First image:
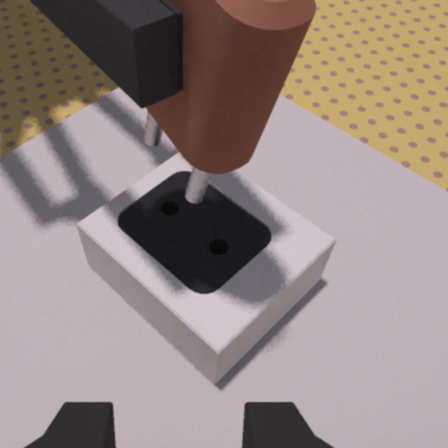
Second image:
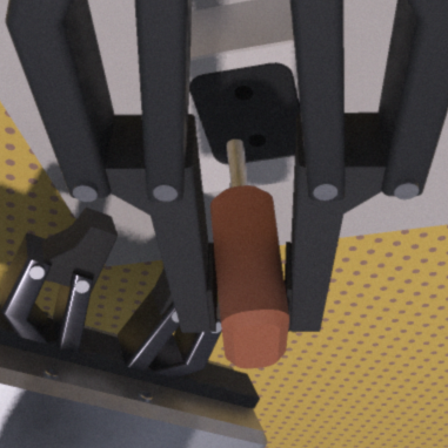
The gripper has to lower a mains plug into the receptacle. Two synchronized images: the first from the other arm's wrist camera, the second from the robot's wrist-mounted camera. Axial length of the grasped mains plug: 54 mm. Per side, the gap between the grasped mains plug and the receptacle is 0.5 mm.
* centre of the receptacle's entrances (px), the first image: [193, 227]
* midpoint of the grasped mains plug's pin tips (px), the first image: [172, 168]
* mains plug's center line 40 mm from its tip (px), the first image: [207, 21]
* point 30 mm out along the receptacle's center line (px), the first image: [195, 146]
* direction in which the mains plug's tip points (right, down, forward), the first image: [-0.16, 0.50, 0.85]
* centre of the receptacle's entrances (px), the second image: [250, 117]
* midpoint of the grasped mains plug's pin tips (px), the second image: [235, 163]
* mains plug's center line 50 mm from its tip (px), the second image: [254, 332]
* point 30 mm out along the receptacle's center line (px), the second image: [250, 195]
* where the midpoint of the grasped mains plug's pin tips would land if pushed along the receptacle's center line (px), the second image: [237, 107]
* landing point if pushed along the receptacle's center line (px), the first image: [174, 224]
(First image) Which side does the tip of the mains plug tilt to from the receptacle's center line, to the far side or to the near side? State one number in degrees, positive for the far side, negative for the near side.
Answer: 5
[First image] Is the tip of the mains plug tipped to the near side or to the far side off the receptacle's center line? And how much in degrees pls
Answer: far side, 5°
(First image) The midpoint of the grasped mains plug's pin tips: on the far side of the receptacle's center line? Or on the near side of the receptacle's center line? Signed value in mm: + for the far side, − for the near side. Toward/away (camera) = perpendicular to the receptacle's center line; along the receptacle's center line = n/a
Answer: 1.1
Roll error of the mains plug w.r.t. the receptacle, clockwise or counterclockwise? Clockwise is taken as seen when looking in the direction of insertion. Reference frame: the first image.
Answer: clockwise
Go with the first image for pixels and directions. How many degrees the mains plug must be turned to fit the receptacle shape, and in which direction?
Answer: 11° counterclockwise
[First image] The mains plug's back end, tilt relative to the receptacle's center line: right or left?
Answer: right
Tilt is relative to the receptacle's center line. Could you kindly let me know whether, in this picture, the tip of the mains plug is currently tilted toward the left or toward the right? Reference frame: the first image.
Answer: The tip is tilted toward the left.
